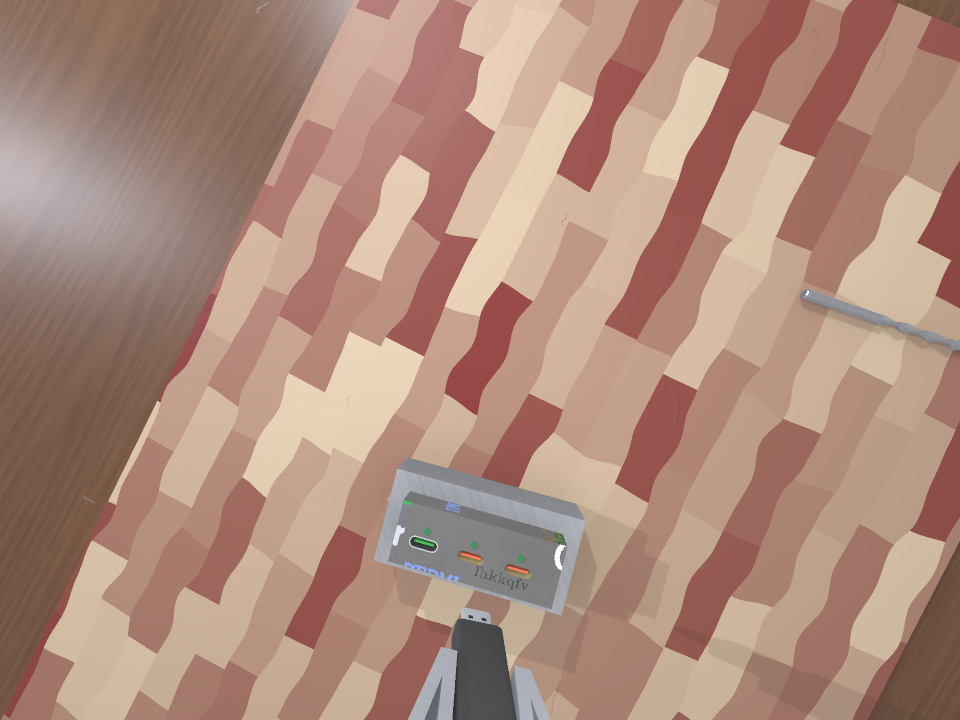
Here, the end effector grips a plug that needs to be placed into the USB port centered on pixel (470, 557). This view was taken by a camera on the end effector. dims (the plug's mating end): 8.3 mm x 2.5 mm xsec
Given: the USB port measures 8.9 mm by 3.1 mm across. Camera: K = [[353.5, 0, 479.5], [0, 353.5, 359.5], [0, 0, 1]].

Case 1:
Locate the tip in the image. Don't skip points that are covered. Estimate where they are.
(475, 613)
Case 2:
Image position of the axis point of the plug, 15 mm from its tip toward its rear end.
(478, 660)
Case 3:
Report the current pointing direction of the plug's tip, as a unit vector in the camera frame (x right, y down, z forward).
[-0.06, -0.01, 1.00]
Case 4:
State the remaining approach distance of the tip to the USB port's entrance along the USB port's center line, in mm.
18.2 mm
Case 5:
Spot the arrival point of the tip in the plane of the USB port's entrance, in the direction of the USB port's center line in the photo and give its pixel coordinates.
(479, 574)
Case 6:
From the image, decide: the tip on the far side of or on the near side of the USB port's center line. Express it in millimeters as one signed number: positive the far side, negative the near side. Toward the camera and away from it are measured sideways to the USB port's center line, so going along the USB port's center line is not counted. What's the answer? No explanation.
5.0
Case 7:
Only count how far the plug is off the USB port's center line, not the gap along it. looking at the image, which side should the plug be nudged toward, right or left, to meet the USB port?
left
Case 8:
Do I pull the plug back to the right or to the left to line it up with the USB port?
left
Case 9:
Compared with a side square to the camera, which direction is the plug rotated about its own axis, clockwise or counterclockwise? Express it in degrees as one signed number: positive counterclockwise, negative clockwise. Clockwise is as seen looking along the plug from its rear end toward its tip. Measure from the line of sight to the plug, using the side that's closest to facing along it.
-18
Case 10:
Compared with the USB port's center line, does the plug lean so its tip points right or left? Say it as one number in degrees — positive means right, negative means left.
-7
